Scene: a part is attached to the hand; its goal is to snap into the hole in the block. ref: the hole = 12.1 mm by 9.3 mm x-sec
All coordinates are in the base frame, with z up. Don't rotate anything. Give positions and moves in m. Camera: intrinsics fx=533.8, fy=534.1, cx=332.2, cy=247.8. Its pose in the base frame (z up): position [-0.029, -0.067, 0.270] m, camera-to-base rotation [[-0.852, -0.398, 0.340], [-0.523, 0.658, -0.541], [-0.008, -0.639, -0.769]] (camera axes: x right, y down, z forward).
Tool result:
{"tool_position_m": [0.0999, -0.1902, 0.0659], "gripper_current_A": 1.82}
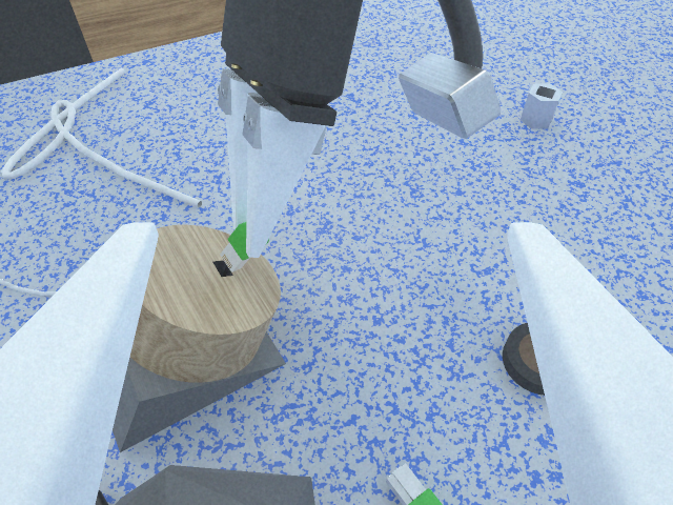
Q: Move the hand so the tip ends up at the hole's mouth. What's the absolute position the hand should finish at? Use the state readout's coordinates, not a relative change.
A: [0.1022, -0.1861, 0.0630]
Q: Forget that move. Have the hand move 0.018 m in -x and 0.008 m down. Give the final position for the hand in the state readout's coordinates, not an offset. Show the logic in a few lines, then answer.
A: Now at [0.0999, -0.1902, 0.0659]
Move by [-0.0180, 0.0000, -0.0080]
x: 0.0999 - 0.0180 = 0.0819
y: -0.1902 + 0.0000 = -0.1902
z: 0.0659 - 0.0080 = 0.0579
Answer: [0.0819, -0.1902, 0.0579]
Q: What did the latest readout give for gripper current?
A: 1.82 A
